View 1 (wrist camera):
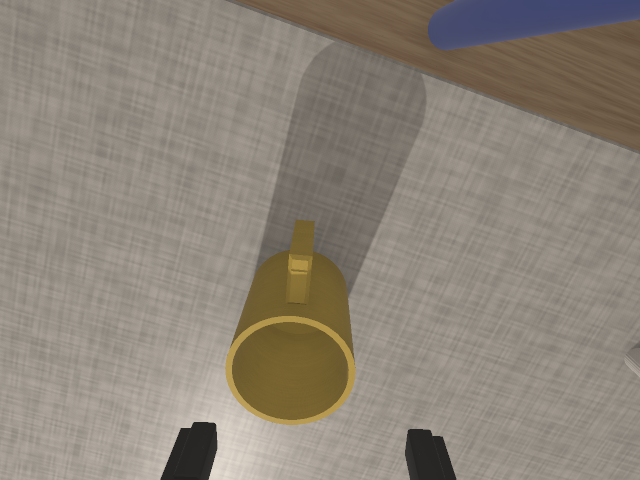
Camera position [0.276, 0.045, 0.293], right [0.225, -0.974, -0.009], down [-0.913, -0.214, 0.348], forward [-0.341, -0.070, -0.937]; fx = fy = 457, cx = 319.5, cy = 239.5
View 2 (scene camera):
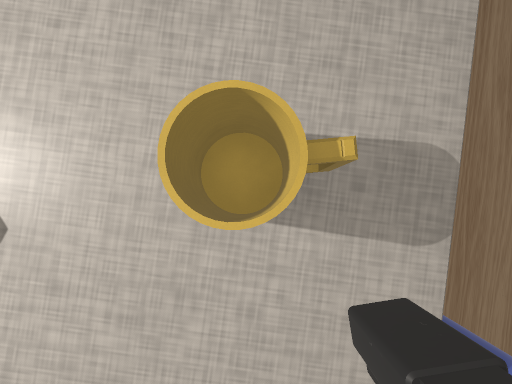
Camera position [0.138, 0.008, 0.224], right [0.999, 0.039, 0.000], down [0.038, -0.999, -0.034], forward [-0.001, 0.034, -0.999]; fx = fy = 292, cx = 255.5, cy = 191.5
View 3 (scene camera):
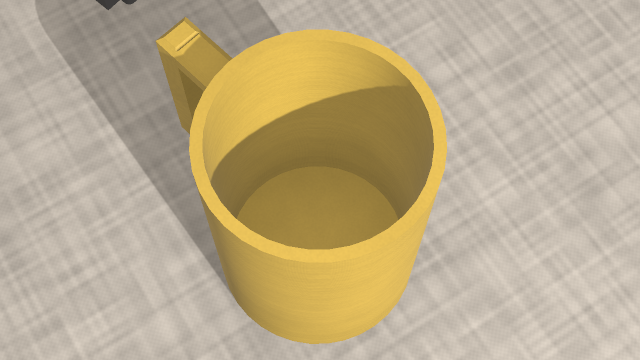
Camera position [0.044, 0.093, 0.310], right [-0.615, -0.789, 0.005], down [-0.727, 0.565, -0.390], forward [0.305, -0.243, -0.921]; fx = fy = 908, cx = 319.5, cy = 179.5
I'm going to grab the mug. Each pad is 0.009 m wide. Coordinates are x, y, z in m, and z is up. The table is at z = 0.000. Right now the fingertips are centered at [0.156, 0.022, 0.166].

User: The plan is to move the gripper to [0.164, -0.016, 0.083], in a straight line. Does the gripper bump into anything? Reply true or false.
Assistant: true

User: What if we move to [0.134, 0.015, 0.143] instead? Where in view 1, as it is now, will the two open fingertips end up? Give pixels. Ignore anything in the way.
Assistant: [238, 437] and [398, 443]

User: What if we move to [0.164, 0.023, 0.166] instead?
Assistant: [217, 417] and [409, 423]

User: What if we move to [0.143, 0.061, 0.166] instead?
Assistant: [104, 443] and [291, 449]

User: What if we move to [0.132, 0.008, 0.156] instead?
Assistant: [247, 471] and [417, 477]

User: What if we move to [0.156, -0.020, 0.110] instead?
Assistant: [330, 364] and [471, 369]

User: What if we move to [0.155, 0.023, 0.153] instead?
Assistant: [222, 410] and [397, 416]

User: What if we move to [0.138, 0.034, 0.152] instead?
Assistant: [186, 438] and [356, 444]
